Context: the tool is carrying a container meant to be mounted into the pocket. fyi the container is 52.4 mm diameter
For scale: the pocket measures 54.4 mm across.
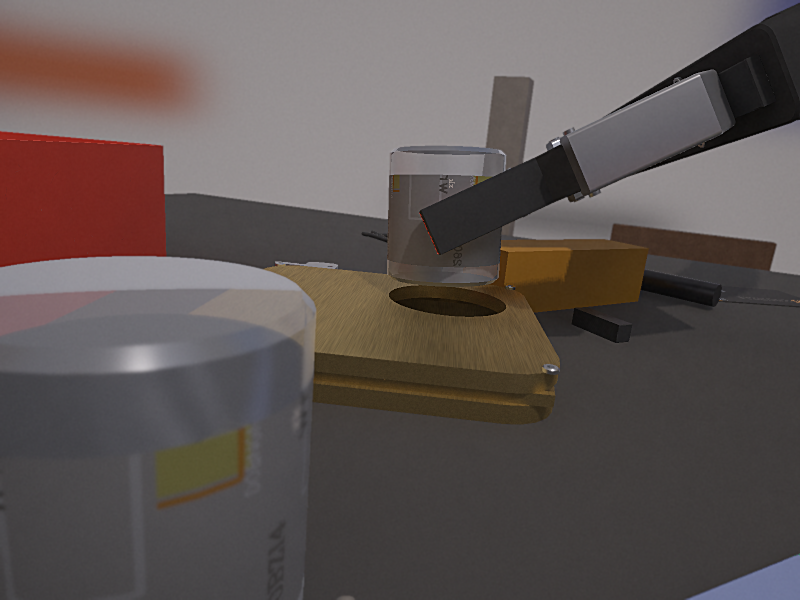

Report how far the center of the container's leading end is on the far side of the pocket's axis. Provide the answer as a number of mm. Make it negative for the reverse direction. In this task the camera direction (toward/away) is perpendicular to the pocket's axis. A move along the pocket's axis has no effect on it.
+6.0

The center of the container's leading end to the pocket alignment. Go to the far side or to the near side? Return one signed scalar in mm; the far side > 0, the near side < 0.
-6.0

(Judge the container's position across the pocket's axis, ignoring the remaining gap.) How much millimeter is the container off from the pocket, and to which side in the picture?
3.3 mm to the left

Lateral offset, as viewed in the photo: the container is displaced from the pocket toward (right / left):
Left
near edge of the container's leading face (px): (440,286)
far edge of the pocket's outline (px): (448,286)

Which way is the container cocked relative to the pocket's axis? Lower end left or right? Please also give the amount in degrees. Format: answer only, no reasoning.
4° right
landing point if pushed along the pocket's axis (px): (440,295)

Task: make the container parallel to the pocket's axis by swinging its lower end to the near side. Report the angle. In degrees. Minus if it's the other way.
-4

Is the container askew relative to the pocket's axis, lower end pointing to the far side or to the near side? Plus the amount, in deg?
4° to the near side
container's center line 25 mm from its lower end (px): (444,224)
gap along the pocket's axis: 8.4 mm
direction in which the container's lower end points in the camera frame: [-0.03, 0.98, 0.19]
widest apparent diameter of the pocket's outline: 118 px
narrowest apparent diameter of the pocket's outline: 29 px
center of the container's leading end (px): (442,278)
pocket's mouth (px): (447,299)
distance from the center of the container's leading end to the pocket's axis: 6.8 mm
